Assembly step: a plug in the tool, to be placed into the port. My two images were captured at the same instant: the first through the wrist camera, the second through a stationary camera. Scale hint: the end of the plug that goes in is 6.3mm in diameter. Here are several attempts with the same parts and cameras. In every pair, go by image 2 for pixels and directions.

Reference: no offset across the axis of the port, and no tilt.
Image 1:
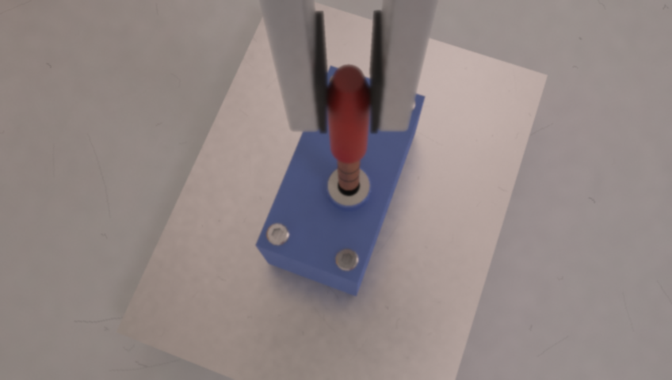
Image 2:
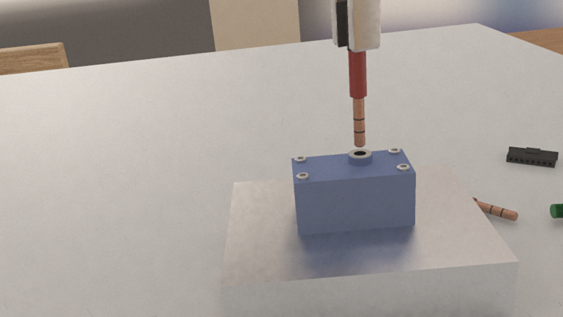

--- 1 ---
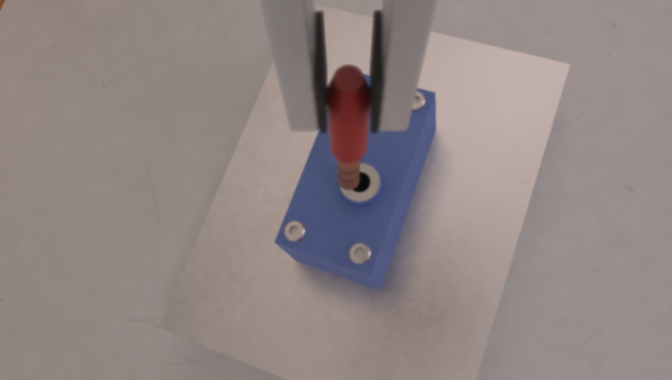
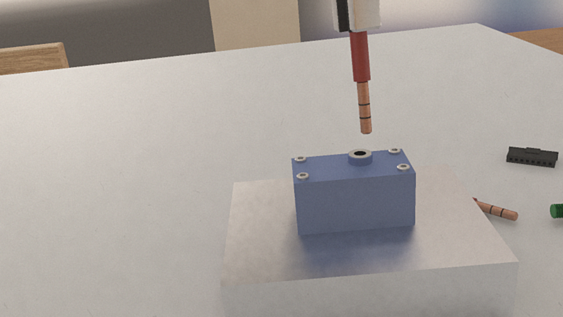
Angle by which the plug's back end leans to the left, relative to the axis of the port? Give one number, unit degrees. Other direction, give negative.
3
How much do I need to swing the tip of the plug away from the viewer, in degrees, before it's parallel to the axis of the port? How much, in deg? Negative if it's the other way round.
7
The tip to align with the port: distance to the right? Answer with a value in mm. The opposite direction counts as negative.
-4.0
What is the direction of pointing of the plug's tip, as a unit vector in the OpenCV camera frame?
[0.13, 0.95, 0.28]
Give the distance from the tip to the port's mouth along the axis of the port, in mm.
12.2 mm
